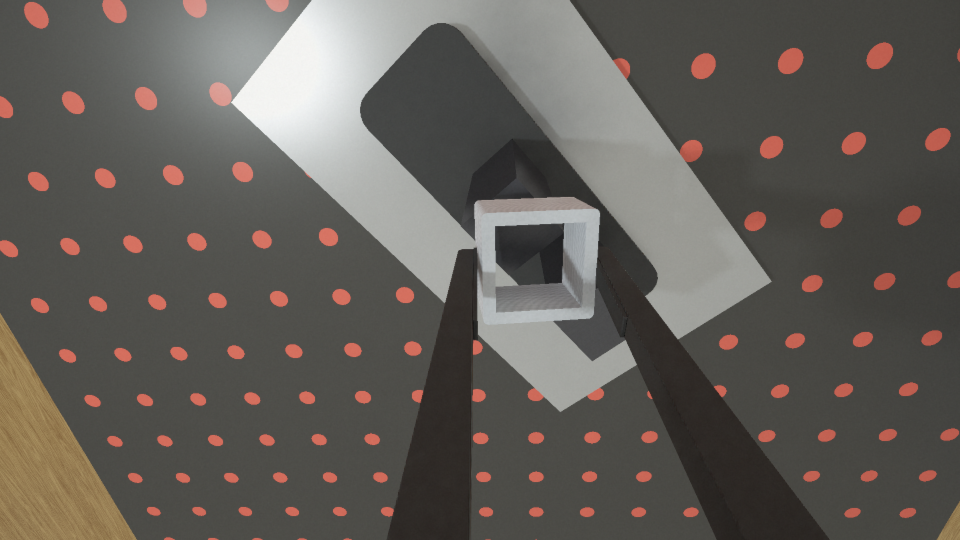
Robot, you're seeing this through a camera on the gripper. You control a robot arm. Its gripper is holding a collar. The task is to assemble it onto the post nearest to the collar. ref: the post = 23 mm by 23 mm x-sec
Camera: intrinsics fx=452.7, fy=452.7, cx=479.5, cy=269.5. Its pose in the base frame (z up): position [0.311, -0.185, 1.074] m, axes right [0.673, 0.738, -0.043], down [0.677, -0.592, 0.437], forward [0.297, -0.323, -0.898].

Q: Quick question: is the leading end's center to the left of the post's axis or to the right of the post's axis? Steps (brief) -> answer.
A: Leading end at (525, 248), post at (512, 229)
Gap along the axis ≈ 6.5 mm
Pushed straight on, it lands at (524, 240)
Its miss has a component of 10.9 px right
Scale that way ≈ 3.2 px/mm
Offset = 10.9 / 3.2 = 3.4 mm
Final answer: right

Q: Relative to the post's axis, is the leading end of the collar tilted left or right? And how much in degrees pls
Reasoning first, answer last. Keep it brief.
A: Leading end at (525, 248)
10 mm back along its center line: (532, 257)
If it were straight, that would be at (527, 262)
The difference has a component of 5.6 px right
At about 3.56 px/mm, that's 5.6 / 3.56 = 1.6 mm
Its rear end leans asin(1.6 / 10) = 9° that way, so its leading end points left
Final answer: 9° left

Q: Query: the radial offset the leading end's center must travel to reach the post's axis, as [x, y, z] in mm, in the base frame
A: [-5.3, -0.4, 0.0]

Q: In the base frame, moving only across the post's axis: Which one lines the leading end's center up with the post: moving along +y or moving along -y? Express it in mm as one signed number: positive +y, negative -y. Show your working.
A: Move right ≈ -3.4 mm, along [0.58, 0.82, 0.00]
Move to the far side ≈ -4.1 mm, along [0.82, -0.58, 0.00]
y: -3.4 × 0.82 + -4.1 × -0.58 = -0.4 mm
Final answer: -0.4

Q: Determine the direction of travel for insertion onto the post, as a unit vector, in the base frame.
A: [0.00, 0.00, -1.00]

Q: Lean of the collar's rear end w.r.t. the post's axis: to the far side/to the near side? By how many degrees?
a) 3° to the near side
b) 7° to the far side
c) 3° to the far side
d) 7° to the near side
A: d

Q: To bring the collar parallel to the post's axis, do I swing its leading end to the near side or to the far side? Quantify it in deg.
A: 7° to the near side

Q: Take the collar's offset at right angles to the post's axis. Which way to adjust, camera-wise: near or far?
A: Near.

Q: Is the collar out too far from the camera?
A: Yes

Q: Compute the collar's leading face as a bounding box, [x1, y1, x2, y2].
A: [474, 196, 576, 297]

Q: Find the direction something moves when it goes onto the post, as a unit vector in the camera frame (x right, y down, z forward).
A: [0.04, -0.44, 0.90]

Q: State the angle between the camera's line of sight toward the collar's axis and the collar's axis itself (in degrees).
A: 19

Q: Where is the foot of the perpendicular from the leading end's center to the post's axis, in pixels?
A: (512, 236)
